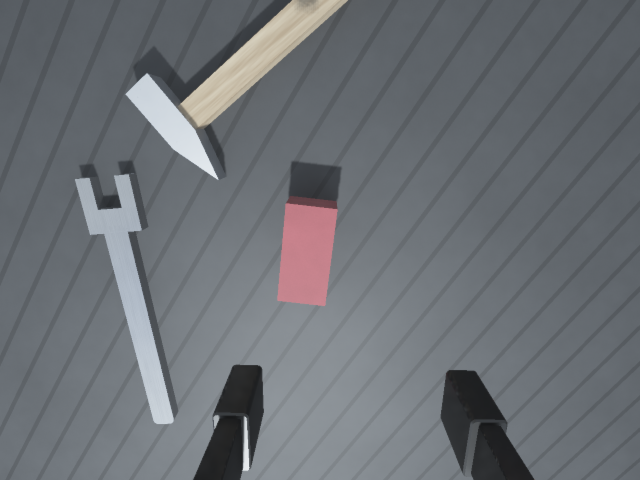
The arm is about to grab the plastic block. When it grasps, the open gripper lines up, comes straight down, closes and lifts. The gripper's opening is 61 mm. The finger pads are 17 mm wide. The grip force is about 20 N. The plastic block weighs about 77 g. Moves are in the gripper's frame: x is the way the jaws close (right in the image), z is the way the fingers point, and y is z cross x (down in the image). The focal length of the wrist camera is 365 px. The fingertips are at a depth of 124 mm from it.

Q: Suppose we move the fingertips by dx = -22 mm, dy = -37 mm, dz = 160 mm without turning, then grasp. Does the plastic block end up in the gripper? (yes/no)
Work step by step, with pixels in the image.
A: Open fingertips: (269, 199) and (352, 200)
Their height above the table: 18 mm
Way in: clear.
The fingers overlap it by 13 mm from their tips.
Width at the pads: 36 mm
Once gripped, the pads press on it head-on.
Weight: about 77 g
Center of mass: (307, 250), 36 mm horizontally from the middle of where it's gripped
The pads can hold that.
Answer: yes

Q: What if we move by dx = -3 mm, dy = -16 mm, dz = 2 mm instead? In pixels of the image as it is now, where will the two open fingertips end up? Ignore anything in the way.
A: (254, 345) and (437, 349)

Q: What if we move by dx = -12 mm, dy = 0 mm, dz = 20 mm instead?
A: (240, 354) and (395, 358)

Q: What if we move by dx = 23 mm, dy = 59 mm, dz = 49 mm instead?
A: (328, 422) and (447, 425)

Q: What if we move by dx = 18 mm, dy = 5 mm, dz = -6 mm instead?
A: (315, 416) and (502, 421)
